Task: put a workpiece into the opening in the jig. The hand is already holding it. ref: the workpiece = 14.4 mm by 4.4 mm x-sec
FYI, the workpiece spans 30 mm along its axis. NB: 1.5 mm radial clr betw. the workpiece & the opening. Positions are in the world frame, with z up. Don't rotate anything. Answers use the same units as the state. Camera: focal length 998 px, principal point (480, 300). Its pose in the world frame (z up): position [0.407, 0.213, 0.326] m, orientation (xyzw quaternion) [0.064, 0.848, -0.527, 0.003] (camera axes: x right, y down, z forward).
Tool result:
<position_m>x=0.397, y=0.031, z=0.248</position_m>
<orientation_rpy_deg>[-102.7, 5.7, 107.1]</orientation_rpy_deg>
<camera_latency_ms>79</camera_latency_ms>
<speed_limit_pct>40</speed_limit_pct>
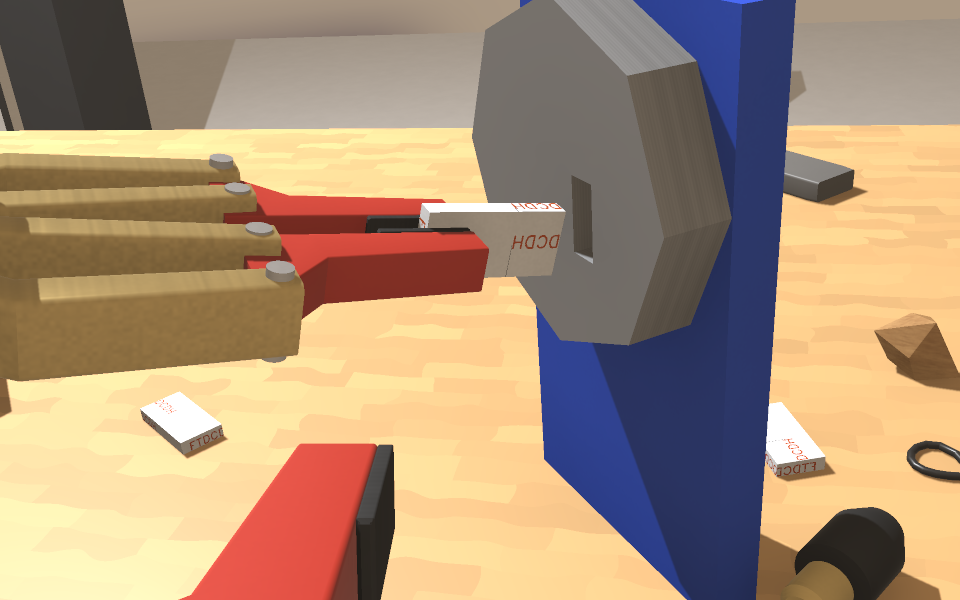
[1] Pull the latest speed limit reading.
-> 40%
